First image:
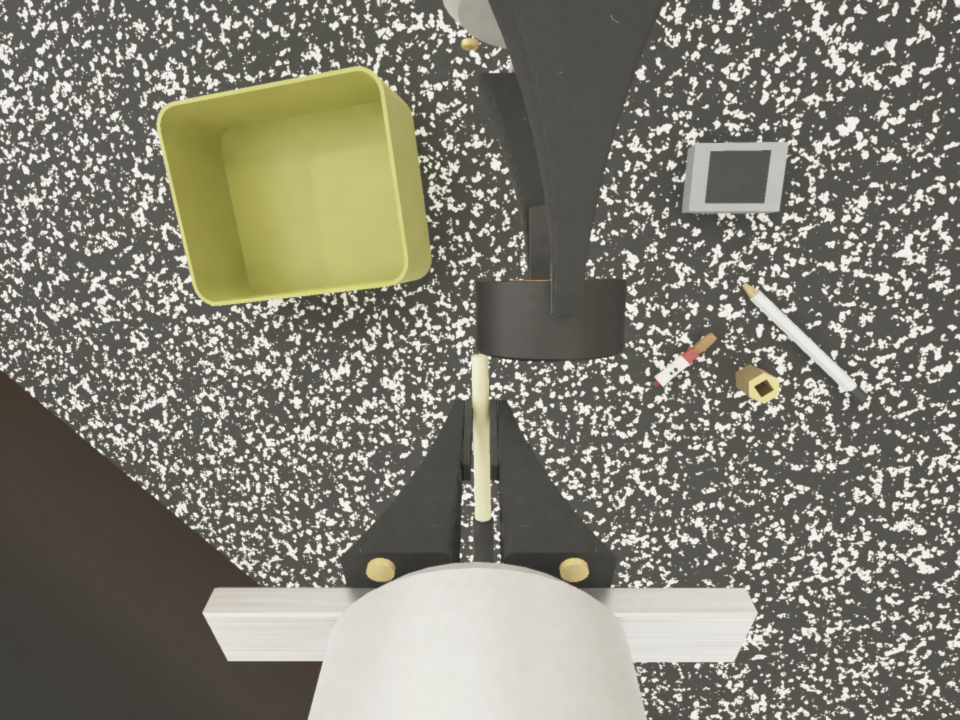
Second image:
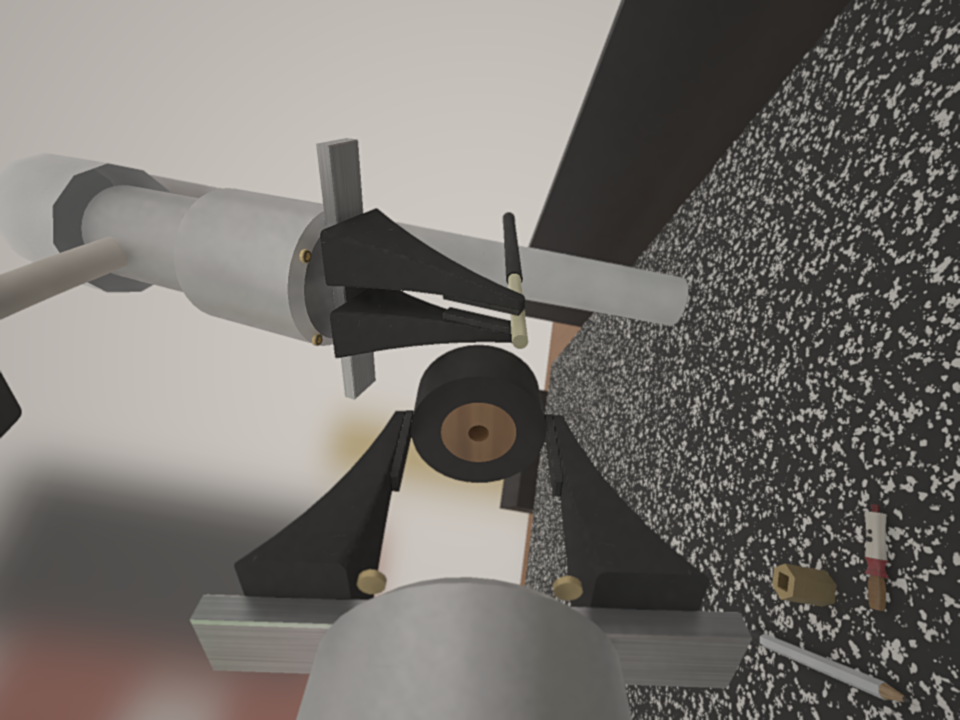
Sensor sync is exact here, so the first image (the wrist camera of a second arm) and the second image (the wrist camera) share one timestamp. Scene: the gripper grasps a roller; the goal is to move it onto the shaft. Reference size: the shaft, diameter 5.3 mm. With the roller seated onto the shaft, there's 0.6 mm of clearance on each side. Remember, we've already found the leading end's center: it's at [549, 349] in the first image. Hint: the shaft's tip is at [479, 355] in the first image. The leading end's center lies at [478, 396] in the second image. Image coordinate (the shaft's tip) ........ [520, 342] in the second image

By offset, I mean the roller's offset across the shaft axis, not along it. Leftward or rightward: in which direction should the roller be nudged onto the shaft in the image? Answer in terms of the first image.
Leftward

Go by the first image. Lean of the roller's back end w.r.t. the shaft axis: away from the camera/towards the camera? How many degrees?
away, 1°

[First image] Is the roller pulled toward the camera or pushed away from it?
pulled

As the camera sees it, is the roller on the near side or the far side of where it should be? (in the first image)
the near side

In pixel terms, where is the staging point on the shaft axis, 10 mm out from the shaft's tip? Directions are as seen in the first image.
[479, 324]

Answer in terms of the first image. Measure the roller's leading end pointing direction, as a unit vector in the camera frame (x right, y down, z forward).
[0.02, 0.99, 0.17]

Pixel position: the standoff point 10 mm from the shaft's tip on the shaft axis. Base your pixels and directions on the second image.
[521, 357]

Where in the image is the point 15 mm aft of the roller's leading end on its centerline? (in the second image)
[478, 423]

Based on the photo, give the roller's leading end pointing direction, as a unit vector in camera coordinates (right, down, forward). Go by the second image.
[0.00, -0.51, 0.86]

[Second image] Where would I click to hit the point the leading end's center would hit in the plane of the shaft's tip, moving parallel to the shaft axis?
[479, 390]

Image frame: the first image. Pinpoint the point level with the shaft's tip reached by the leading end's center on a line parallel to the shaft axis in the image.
[548, 362]
